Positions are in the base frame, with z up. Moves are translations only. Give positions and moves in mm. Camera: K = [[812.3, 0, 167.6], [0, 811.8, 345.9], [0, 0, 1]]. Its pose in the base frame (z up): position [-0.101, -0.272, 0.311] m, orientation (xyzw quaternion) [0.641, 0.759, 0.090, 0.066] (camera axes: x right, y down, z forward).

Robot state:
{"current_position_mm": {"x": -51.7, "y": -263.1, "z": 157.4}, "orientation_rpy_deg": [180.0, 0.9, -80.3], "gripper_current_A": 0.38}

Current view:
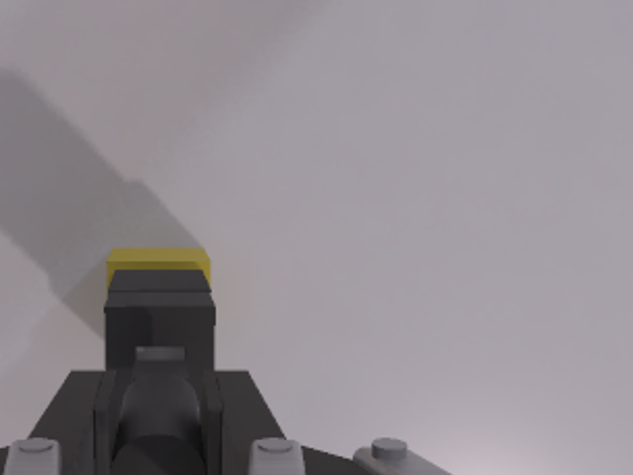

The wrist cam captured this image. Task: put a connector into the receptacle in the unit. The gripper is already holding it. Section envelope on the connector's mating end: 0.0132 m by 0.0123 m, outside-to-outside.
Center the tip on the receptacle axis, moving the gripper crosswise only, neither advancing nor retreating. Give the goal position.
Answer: {"x": -51.5, "y": -263.0, "z": 157.4}

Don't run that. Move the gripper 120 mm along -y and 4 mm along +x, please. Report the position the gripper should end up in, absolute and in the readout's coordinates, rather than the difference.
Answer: {"x": -47.7, "y": -383.1, "z": 157.4}

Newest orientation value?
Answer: [180.0, 0.9, -80.3]
